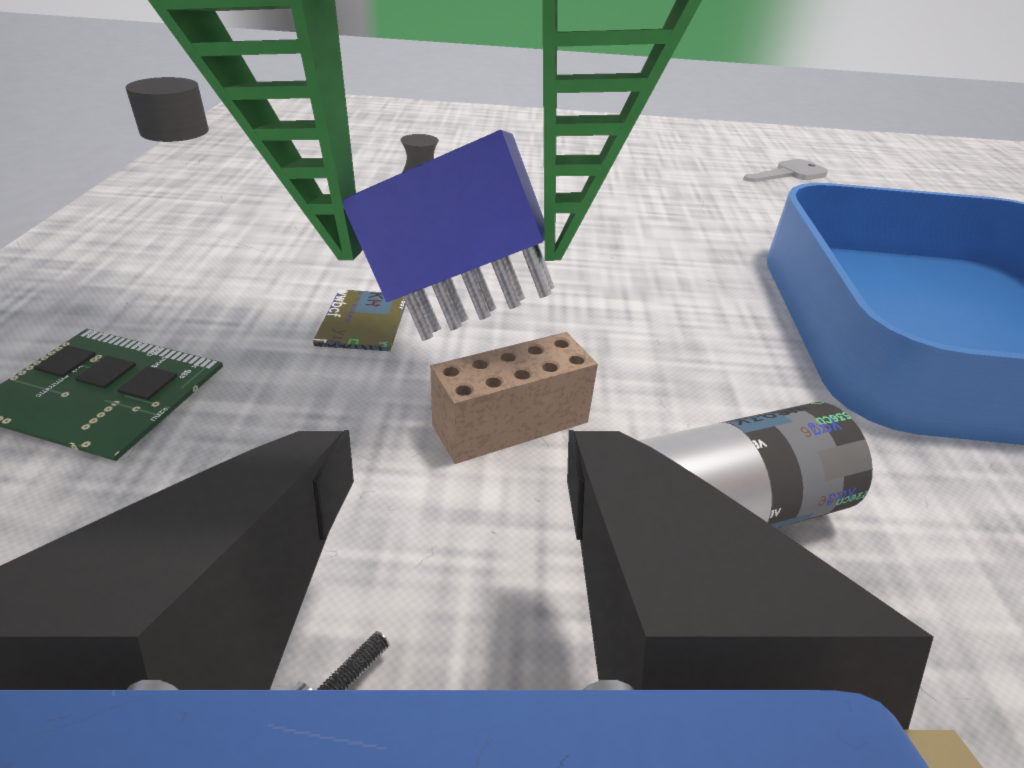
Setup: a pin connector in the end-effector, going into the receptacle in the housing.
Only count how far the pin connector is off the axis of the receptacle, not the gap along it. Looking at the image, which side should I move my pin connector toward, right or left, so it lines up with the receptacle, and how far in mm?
Right, 7.5 mm

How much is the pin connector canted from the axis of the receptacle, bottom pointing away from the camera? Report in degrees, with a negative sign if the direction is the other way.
-23

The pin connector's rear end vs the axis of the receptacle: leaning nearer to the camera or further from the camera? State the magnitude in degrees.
Further, 23°

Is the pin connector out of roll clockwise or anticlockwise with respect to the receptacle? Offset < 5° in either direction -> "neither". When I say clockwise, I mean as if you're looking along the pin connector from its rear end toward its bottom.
Clockwise

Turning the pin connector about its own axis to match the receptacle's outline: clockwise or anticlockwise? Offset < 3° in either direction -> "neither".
Anticlockwise

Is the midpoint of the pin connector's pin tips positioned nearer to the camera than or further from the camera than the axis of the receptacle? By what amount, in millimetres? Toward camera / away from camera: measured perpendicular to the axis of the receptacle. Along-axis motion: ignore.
Further, 6.6 mm

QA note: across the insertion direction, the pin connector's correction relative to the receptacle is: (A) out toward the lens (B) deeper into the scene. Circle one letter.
A

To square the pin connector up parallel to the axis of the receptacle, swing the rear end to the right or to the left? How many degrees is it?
Right, 25°

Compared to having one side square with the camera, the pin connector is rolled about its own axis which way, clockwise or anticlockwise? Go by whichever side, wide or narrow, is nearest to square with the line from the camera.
Clockwise

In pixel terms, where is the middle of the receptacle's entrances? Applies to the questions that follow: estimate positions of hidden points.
(515, 364)

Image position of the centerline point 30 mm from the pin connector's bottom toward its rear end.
(441, 199)

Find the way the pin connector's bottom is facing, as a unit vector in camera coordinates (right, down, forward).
[0.36, 0.90, 0.25]

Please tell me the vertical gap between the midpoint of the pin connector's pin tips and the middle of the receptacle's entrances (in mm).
10.6 mm

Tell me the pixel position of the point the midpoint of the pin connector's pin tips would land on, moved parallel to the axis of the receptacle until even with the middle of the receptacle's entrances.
(487, 348)
